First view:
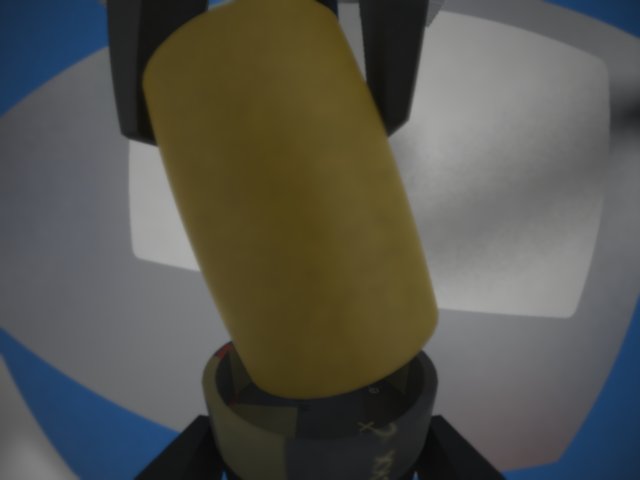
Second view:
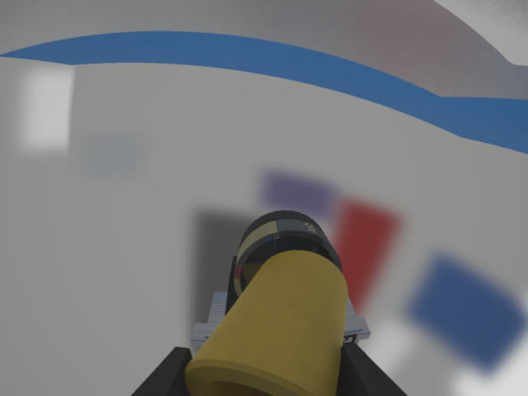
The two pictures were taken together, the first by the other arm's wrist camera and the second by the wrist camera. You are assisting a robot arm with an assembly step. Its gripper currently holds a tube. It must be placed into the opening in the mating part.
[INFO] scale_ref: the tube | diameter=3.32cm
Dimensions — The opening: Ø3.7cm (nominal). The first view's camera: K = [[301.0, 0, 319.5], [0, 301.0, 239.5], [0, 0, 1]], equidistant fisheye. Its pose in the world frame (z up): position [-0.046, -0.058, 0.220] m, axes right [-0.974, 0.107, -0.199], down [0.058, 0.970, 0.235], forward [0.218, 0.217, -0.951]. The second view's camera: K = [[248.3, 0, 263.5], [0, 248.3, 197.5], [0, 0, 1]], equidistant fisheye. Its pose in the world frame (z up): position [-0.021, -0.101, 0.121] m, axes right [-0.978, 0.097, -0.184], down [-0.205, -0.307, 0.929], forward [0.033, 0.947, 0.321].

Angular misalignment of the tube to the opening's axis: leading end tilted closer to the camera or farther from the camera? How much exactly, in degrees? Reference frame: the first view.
Farther, 1°

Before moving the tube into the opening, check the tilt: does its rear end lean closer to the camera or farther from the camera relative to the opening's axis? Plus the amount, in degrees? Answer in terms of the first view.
Closer, 1°

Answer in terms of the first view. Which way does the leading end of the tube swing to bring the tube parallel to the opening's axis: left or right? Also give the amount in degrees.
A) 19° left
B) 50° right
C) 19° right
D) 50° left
A
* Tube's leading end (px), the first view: x=340, y=332
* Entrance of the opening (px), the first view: x=319, y=366
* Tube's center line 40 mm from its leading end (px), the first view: x=256, y=100
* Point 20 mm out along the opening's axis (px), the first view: x=319, y=256
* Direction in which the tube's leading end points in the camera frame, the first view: [0.33, 0.93, 0.14]
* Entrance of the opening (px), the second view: x=289, y=281
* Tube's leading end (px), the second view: x=300, y=291
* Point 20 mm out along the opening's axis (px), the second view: x=295, y=315
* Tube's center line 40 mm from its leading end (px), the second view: x=263, y=383
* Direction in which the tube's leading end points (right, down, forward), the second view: [0.33, -0.23, 0.92]
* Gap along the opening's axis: 7 mm
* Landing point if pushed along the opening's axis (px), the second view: x=298, y=281
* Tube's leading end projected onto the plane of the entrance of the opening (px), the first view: x=339, y=366
